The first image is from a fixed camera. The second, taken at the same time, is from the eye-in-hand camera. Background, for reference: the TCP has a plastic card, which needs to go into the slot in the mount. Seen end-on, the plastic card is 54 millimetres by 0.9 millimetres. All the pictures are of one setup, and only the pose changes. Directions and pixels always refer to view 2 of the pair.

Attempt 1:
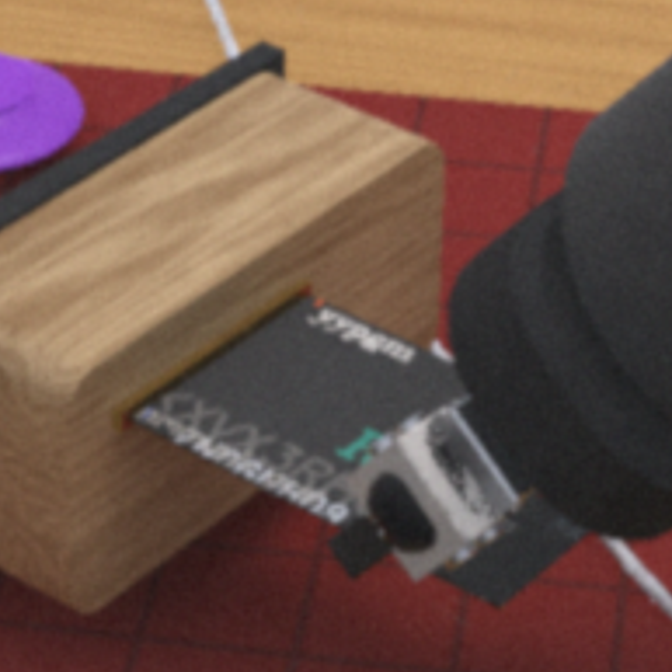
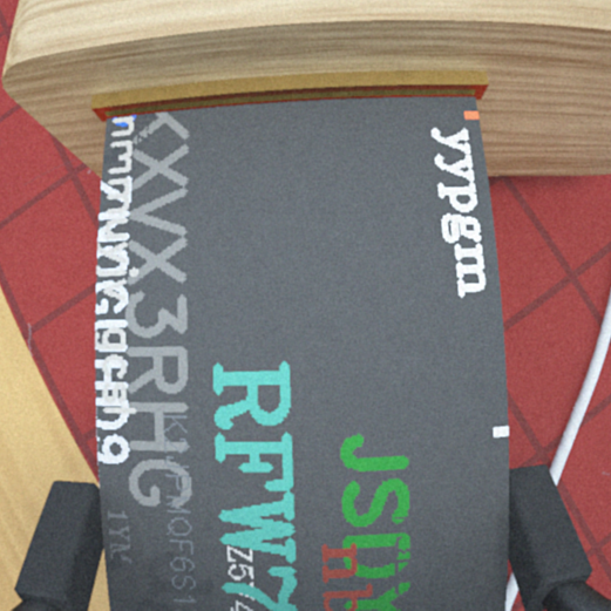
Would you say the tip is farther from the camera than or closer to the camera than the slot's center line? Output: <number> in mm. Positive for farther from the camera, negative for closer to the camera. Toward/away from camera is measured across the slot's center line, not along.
-0.1

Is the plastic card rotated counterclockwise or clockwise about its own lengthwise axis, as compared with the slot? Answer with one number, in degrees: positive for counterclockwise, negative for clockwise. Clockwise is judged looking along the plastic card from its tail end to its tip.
0

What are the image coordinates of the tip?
(287, 102)

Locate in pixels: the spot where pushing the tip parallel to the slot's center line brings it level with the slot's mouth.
(287, 96)

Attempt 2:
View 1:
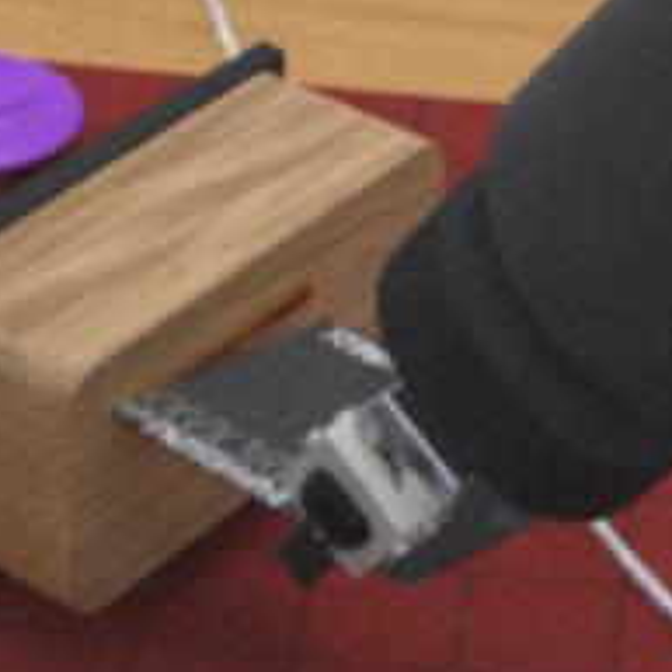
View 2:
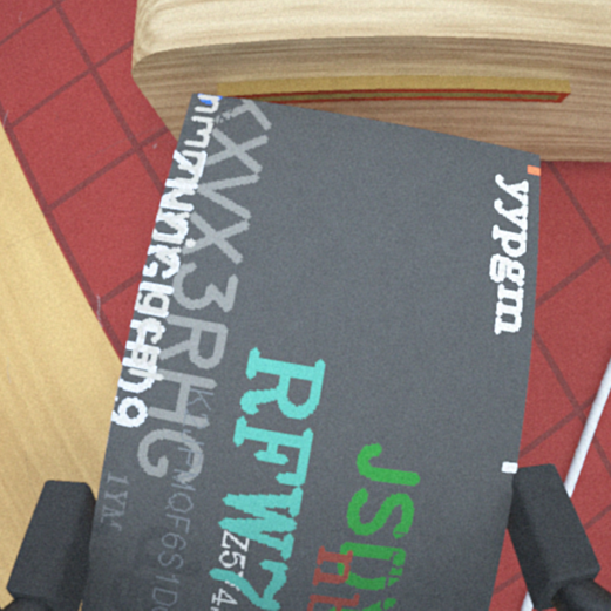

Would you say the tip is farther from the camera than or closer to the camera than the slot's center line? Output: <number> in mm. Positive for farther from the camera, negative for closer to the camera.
-4.6

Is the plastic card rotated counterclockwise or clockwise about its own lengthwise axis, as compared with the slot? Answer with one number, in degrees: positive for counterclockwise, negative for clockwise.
-2

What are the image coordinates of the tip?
(369, 119)

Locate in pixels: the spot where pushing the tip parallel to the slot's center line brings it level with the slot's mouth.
(366, 85)

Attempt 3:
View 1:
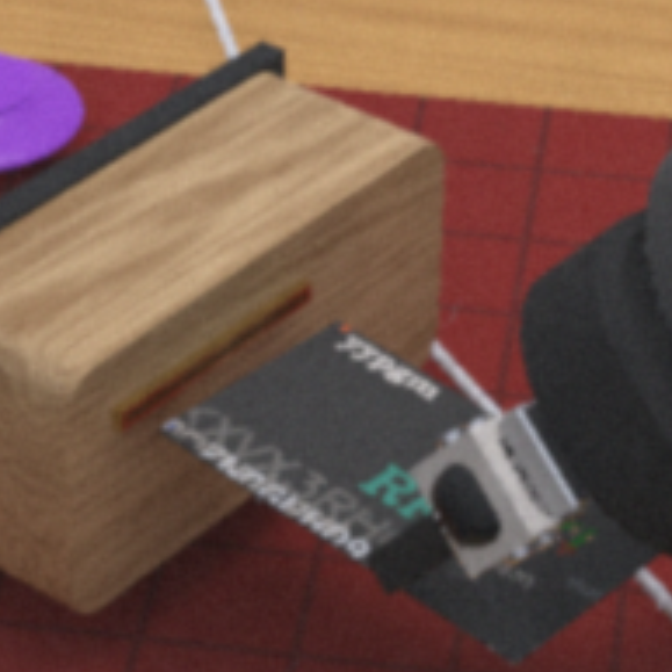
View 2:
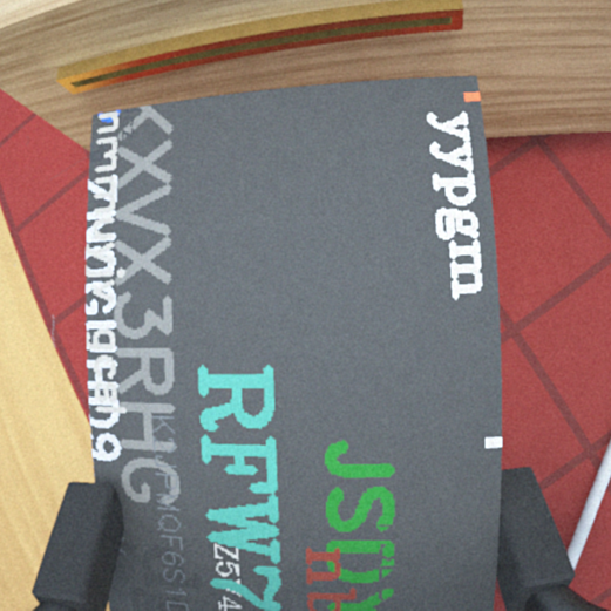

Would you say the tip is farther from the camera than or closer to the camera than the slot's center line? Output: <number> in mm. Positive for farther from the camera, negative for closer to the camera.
2.6

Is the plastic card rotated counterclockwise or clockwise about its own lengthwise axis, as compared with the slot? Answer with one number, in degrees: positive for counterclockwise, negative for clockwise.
-3

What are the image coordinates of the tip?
(273, 89)

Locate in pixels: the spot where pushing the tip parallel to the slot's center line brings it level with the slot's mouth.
(272, 57)

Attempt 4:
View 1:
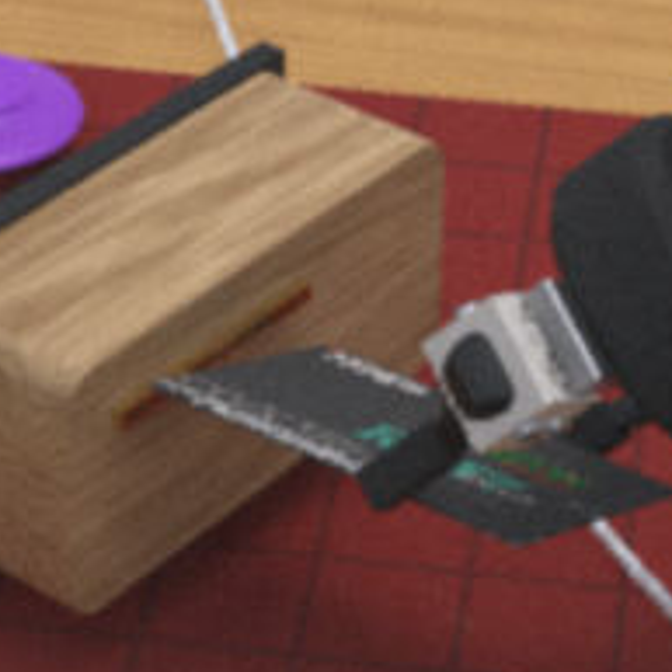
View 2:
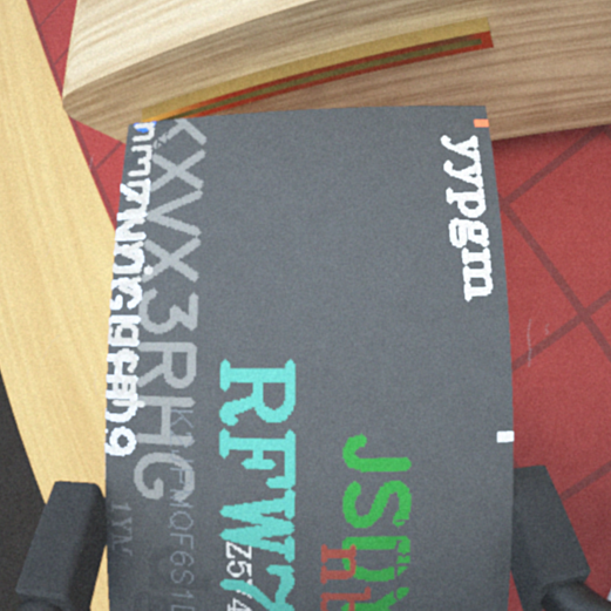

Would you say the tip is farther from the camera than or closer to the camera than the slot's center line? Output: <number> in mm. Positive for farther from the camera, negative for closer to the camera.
-0.1

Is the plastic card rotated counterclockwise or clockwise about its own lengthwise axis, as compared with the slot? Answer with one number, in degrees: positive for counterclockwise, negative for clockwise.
-19

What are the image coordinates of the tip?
(302, 110)

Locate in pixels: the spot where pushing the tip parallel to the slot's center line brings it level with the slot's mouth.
(300, 80)
